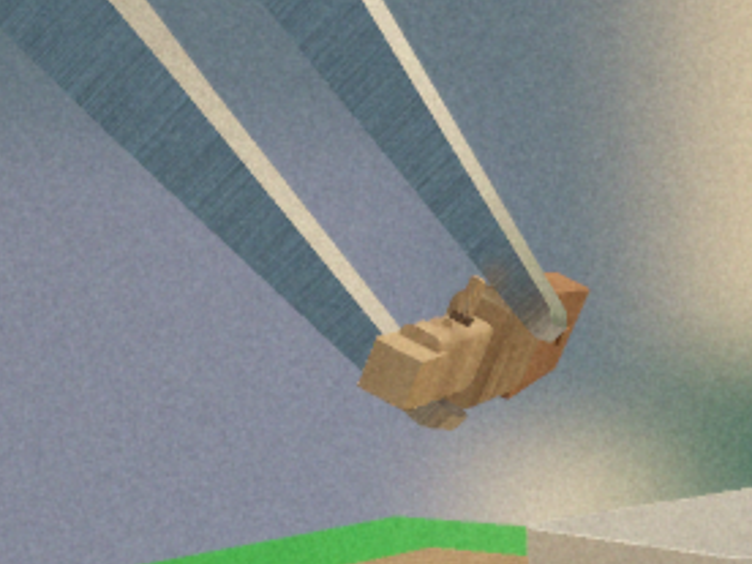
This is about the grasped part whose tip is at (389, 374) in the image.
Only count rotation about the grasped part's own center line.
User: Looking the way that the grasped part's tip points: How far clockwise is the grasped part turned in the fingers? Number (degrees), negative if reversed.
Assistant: 24
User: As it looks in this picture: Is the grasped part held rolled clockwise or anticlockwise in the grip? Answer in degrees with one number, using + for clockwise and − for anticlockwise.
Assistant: -24
